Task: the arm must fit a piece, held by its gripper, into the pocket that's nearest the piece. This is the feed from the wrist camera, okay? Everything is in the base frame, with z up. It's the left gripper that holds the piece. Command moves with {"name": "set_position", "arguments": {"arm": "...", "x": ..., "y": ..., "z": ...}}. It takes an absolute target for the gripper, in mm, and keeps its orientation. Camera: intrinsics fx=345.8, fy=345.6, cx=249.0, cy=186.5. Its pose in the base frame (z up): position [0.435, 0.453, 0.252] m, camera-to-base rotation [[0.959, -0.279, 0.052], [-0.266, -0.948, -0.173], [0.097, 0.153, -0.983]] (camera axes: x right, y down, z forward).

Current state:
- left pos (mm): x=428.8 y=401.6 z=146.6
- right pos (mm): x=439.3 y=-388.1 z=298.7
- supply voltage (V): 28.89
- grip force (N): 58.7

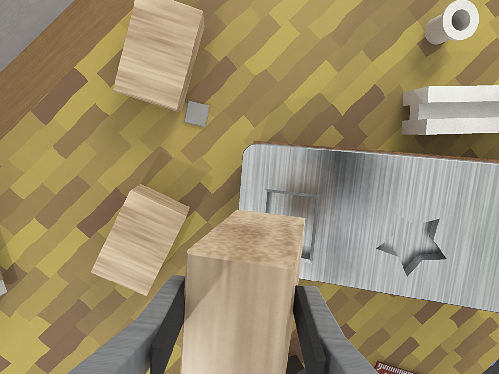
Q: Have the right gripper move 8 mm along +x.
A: {"name": "set_position", "arguments": {"arm": "right", "x": 447.3, "y": -388.1, "z": 298.7}}
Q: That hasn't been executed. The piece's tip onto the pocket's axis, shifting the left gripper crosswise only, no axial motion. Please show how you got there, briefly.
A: Now at x=428.8 y=401.6 z=146.6
Move by x=-0.2 y=-2.0 z=0.2
x: 428.8 - 0.2 = 428.6
y: 401.6 - 2.0 = 399.6
z: 146.6 + 0.2 = 146.8
Answer: {"name": "set_position", "arguments": {"arm": "left", "x": 428.6, "y": 399.6, "z": 146.8}}
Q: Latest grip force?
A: 58.7 N
